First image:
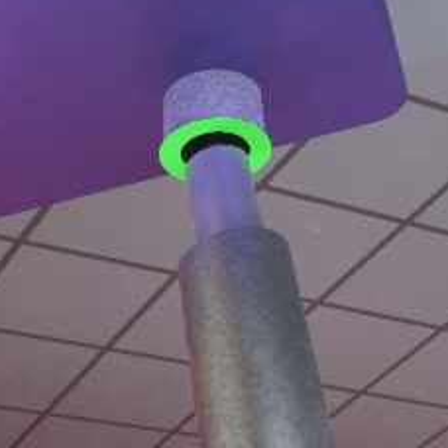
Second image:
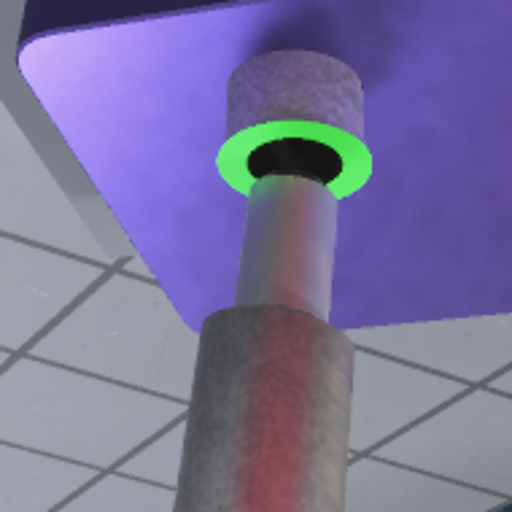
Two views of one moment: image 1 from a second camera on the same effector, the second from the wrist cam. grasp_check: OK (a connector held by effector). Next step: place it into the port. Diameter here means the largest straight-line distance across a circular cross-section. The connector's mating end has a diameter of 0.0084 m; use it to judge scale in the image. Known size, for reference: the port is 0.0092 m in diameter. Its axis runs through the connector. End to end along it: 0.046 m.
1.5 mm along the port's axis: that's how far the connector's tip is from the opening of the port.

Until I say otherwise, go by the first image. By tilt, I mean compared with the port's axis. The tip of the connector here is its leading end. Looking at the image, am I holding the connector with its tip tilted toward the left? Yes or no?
Yes

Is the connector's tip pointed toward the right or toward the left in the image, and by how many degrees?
Toward the left, 6°

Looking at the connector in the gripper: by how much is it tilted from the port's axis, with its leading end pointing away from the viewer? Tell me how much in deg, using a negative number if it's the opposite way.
3

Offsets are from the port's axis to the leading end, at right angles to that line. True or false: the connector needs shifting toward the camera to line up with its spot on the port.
False

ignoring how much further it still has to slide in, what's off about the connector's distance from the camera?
it's too close
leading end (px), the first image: (215, 158)
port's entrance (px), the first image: (215, 152)
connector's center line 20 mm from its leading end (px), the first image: (243, 313)
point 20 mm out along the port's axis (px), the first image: (223, 310)
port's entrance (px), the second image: (294, 164)
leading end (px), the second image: (294, 185)
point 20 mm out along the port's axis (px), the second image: (296, 389)
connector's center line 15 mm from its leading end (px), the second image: (276, 353)
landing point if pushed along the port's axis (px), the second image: (294, 169)
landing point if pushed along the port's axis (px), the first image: (214, 147)

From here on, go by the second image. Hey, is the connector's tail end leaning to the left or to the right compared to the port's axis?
left

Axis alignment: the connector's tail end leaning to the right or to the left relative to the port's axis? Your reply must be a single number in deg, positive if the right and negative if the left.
-7

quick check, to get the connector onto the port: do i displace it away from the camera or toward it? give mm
toward the camera, 1.0 mm
